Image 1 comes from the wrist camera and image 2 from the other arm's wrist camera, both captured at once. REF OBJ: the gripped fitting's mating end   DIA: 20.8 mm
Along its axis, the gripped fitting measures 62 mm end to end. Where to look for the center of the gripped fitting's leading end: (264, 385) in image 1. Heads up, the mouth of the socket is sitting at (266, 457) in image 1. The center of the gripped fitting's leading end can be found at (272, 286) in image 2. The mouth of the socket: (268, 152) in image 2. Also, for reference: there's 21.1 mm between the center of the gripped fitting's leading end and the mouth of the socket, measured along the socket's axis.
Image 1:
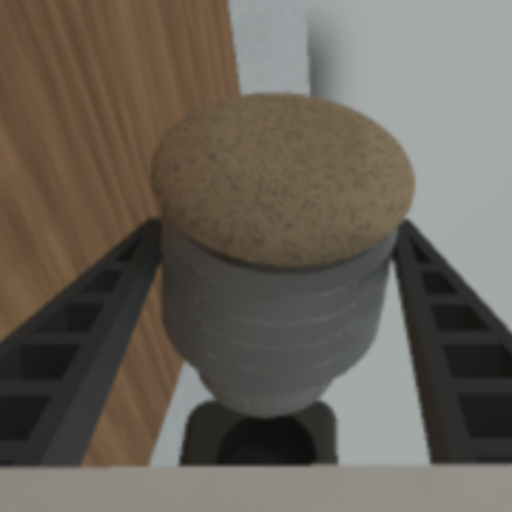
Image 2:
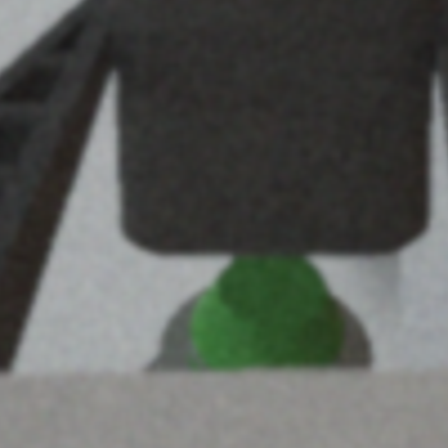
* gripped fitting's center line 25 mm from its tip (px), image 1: (272, 297)
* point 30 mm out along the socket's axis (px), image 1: (263, 366)
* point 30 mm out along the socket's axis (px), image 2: (270, 356)
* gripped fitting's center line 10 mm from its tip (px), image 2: (266, 349)
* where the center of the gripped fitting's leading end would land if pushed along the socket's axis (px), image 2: (270, 143)
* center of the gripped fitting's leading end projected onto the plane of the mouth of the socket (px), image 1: (266, 447)
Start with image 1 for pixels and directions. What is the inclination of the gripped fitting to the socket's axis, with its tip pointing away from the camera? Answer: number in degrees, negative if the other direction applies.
-1.4
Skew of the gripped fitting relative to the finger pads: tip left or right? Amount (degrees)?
5.0° left
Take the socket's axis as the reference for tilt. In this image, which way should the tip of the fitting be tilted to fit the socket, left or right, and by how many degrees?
Right, 5.2 degrees
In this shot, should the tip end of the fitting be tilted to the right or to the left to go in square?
It should be tilted to the right.
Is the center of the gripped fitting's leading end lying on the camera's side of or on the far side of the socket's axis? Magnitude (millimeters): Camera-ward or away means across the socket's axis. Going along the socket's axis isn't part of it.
2 mm to the far side
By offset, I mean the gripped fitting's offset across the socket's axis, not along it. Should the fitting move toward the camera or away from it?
toward
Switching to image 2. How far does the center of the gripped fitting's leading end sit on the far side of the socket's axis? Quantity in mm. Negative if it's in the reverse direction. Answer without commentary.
2
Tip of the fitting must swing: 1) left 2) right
1
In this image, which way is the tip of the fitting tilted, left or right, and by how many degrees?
Right, 4.9 degrees
